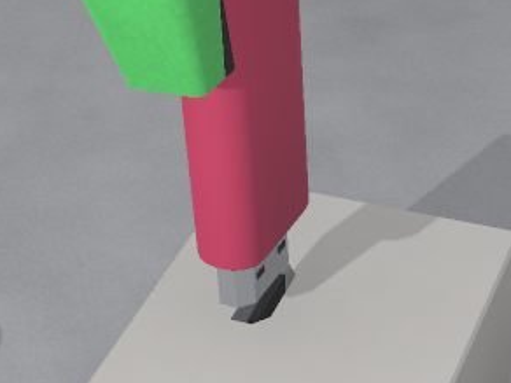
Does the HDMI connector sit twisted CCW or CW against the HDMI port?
It sits twisted 6° CW.
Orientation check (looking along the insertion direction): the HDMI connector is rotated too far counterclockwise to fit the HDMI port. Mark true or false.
False
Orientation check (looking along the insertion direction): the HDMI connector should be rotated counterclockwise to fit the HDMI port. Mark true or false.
True
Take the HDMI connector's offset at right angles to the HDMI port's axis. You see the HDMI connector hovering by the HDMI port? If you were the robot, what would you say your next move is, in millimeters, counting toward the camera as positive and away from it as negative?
-3 mm
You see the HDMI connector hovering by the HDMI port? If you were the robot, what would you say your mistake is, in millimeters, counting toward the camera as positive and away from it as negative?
+3 mm
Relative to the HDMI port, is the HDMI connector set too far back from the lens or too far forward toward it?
Too far forward toward the lens, 3 mm.
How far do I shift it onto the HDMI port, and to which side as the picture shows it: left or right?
1 mm to the right
